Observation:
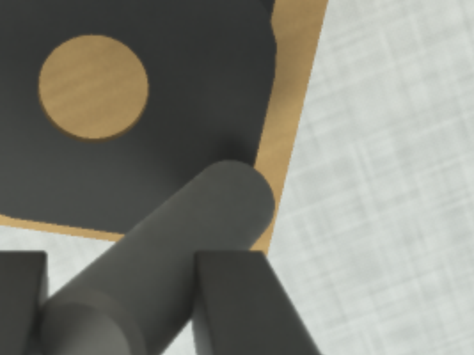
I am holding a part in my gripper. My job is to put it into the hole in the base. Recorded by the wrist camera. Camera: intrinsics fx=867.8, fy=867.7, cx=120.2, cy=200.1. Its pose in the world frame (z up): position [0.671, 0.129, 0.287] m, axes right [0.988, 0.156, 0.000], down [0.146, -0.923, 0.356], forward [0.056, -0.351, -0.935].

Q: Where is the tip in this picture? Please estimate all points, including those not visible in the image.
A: (235, 199)
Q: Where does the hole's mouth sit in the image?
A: (93, 90)
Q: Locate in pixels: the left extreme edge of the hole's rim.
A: (39, 99)
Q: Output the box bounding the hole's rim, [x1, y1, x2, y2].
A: [37, 35, 148, 143]
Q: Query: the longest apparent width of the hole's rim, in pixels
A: 110 px
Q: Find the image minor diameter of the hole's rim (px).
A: 107 px
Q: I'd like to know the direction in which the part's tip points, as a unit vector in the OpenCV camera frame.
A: [0.43, -0.31, 0.85]
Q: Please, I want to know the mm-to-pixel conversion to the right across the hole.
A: 6.2
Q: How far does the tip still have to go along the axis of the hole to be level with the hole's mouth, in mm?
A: Hard to tell from nearly end-on: probably 1 to 16 mm. A look from the side would settle it.
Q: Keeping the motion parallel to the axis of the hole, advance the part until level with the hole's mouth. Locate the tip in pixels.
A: (231, 188)
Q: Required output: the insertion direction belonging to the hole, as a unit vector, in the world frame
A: [0.00, 0.00, -1.00]
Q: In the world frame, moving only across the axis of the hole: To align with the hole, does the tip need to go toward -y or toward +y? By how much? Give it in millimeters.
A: +y, 13 mm
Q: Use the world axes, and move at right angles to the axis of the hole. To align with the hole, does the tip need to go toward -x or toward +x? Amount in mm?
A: -x, 25 mm
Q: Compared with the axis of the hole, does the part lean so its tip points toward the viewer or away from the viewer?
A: Away
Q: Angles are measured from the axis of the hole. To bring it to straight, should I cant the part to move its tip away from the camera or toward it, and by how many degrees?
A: Tip toward the camera, 5°
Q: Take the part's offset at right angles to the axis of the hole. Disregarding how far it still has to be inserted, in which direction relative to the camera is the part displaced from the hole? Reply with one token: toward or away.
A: away
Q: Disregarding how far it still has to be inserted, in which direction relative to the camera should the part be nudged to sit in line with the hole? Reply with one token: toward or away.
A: toward
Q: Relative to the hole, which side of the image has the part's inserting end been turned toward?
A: Right
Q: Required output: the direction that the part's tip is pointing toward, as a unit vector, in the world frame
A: [0.42, 0.06, -0.90]
